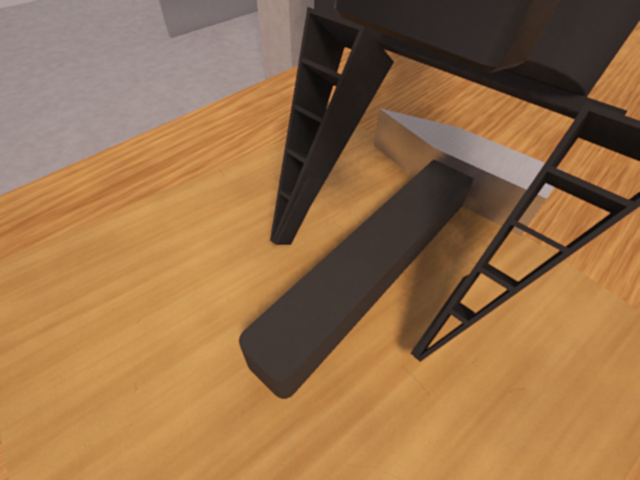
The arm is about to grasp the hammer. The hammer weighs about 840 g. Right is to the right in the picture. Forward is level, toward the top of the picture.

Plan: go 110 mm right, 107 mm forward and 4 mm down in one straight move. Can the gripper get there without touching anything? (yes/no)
no
